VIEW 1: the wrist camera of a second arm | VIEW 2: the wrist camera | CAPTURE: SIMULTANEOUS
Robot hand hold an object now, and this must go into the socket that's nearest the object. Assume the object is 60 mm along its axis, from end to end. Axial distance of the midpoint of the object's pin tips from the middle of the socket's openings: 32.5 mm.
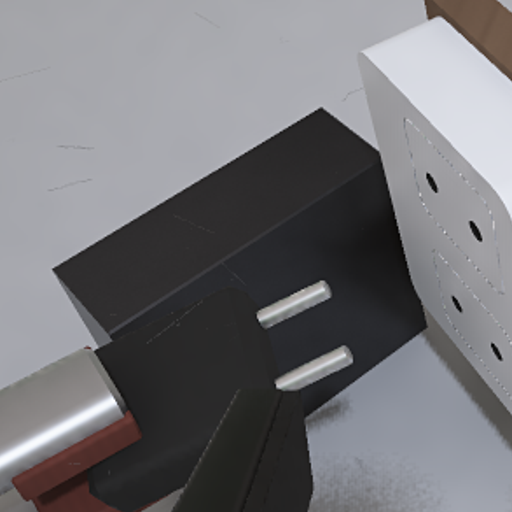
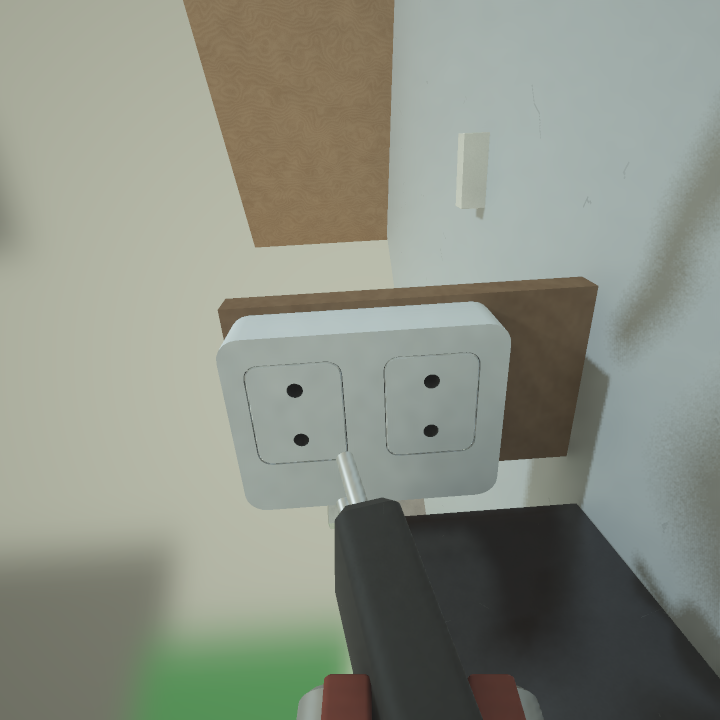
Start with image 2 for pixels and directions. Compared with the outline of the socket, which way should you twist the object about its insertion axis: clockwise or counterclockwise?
Twist it counterclockwise.
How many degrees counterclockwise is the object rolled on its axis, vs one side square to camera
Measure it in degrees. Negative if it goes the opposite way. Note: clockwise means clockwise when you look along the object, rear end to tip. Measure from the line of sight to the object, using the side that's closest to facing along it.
-10
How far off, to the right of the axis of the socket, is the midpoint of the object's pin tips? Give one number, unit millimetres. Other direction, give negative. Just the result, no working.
14.3
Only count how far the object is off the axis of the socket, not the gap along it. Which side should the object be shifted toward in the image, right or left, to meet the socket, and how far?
Left, 14.3 mm
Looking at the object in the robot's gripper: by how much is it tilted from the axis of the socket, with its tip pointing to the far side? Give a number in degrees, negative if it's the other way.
-12
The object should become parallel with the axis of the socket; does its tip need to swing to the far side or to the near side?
far side
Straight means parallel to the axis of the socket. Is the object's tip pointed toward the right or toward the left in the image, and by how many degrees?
Toward the left, 14°
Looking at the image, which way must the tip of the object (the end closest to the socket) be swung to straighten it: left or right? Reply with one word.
right
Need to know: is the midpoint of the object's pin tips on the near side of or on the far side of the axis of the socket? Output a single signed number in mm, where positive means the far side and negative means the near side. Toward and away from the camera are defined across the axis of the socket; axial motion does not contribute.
-3.0
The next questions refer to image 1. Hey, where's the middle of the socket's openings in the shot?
(453, 206)
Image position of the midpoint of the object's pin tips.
(338, 320)
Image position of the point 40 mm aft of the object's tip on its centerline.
(174, 399)
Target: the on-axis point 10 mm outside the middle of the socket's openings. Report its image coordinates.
(414, 226)
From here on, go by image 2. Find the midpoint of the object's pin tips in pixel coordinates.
(343, 479)
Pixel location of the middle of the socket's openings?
(298, 416)
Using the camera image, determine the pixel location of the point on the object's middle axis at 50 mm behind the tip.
(411, 711)
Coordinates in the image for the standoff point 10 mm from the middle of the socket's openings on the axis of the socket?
(295, 434)
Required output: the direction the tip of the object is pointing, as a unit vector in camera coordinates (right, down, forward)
[-0.27, -0.62, 0.74]
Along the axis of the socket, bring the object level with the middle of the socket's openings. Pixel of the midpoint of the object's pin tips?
(342, 410)
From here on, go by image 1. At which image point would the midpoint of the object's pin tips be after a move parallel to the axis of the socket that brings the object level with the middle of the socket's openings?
(463, 252)
